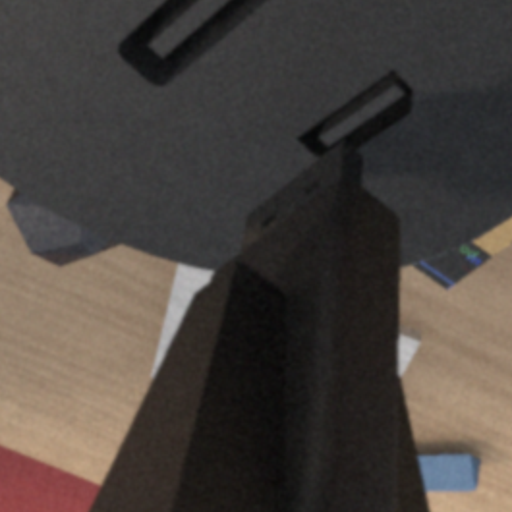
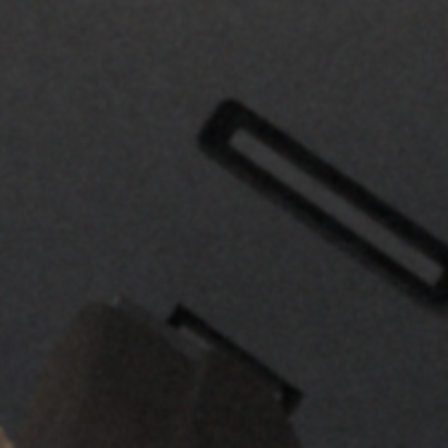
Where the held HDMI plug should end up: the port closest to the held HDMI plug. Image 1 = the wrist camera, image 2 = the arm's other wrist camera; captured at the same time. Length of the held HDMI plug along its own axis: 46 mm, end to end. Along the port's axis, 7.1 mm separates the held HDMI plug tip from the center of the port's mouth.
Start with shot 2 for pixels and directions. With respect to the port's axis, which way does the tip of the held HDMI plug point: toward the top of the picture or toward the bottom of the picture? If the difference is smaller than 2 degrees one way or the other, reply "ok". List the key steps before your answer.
Tip at (171, 355)
10 mm back along its center line: (164, 403)
If it were straight, that would be at (157, 384)
The difference has a component of 18.9 px toward the bottom of the picture
At about 12.82 px/mm, that's 18.9 / 12.82 = 1.5 mm
Its rear end leans asin(1.5 / 10) = 9° that way, so its tip points toward the top of the picture
Answer: up
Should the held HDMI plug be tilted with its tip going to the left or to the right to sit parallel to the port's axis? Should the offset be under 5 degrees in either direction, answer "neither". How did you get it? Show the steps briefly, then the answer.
Tip at (171, 355)
10 mm back along its center line: (164, 403)
If it were straight, that would be at (157, 384)
The difference has a component of 7.6 px to the right
At about 12.24 px/mm, that's 7.6 / 12.24 = 0.6 mm
Its rear end leans asin(0.6 / 10) = 3° that way, so its tip points to the left
Answer: neither
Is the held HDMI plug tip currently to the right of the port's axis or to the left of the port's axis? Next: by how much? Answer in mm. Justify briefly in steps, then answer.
Tip at (171, 355), port at (226, 369)
Gap along the axis ≈ 7.1 mm
Pushed straight in, it lands at (180, 337)
Its miss has a component of 46.7 px to the left
Scale that way ≈ 10.59 px/mm
Offset = 46.7 / 10.59 = 4.4 mm
Answer: left, 4.4 mm
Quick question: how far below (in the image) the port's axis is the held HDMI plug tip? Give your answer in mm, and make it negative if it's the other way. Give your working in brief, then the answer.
Tip at (171, 355), port at (226, 369)
Gap along the axis ≈ 7.1 mm
Pushed straight in, it lands at (180, 337)
Its miss has a component of 30.5 px toward the top of the picture
Scale that way ≈ 11.01 px/mm
Offset = 30.5 / 11.01 = 2.8 mm
Answer: -2.8
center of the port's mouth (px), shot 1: (359, 121)
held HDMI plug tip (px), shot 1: (310, 189)
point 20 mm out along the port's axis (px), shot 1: (314, 257)
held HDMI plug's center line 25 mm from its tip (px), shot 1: (288, 382)
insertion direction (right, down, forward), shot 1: [0.16, -0.71, 0.69]
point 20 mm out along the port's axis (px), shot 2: (208, 433)
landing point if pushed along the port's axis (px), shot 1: (326, 146)
